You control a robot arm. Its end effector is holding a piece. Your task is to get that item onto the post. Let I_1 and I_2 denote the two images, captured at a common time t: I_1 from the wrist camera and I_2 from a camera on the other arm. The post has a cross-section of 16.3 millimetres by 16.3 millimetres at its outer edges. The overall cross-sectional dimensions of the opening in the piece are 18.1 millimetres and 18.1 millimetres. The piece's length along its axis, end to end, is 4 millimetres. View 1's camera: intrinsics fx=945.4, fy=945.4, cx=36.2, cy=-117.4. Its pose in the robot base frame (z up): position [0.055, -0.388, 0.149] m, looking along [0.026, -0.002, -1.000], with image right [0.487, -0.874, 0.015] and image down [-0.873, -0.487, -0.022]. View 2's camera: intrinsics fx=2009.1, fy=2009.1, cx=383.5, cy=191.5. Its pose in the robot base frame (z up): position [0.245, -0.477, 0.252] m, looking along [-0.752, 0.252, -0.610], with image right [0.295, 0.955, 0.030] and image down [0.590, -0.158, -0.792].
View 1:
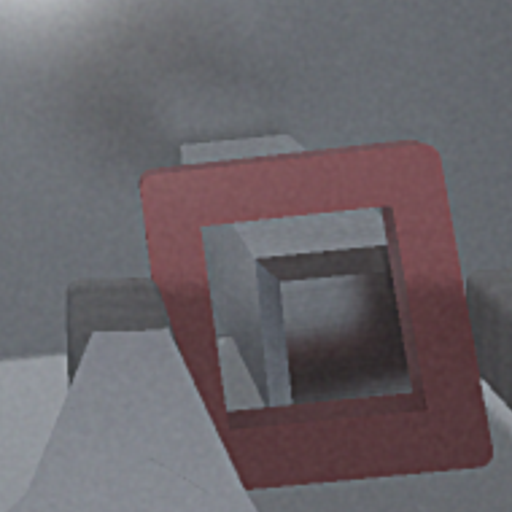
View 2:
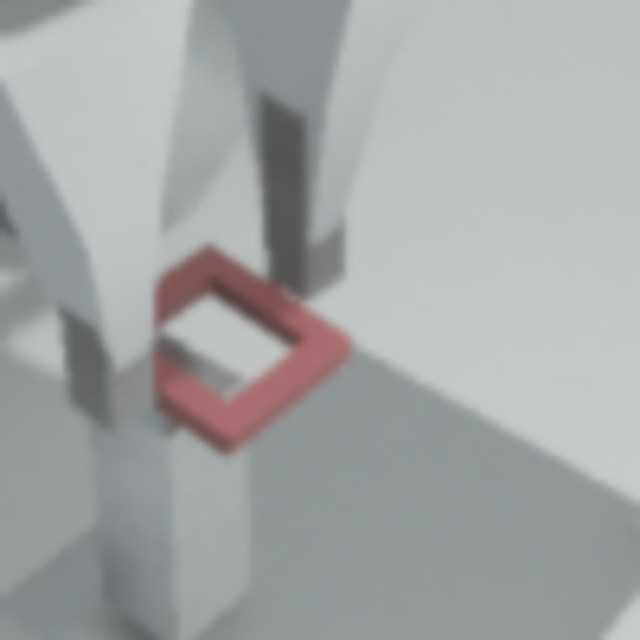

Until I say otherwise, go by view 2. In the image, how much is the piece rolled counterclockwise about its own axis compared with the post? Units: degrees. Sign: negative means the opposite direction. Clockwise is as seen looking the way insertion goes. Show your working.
Across its leading end, its midline runs from (141, 305) to (291, 409)
Matched to the post, that would run from (143, 304) to (290, 410)
So it's rolled about 1° counterclockwise
Answer: 1
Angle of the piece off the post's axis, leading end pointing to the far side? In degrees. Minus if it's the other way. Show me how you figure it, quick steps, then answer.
If it were straight, the piece would be seen about 48° from end-on
It's seen about 46° from end-on
Its rear end leans 48 - 46 = 2° to the near side, so its leading end points to the far side
Answer: 2
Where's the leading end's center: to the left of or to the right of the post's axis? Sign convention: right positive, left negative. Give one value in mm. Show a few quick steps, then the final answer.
Leading end at (215, 356), post at (165, 373)
Gap along the axis ≈ 2.9 mm
Pushed straight on, it lands at (215, 371)
Its miss has a component of 50.0 px right
Scale that way ≈ 6.93 px/mm
Offset = 50.0 / 6.93 = 7.2 mm
Answer: 7.2
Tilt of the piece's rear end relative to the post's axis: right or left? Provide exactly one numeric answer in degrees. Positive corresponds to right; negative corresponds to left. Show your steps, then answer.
Leading end at (215, 356)
10 mm back along its center line: (224, 306)
If it were straight, that would be at (214, 304)
The difference has a component of 10.2 px right
At about 7.11 px/mm, that's 10.2 / 7.11 = 1.4 mm
Its rear end leans asin(1.4 / 10) = 8° that way, so its leading end points left
Answer: 8
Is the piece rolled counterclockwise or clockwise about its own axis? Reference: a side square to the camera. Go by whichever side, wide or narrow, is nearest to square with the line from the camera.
clockwise
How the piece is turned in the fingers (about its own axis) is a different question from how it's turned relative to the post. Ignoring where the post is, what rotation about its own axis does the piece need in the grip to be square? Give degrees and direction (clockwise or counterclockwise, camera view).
6° clockwise
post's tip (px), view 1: (347, 338)
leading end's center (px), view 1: (302, 303)
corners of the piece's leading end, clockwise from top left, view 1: (136, 169), (422, 137), (477, 445), (177, 475)
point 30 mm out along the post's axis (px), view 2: (157, 210)
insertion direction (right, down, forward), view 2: [-0.03, 0.79, 0.61]
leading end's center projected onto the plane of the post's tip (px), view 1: (293, 291)
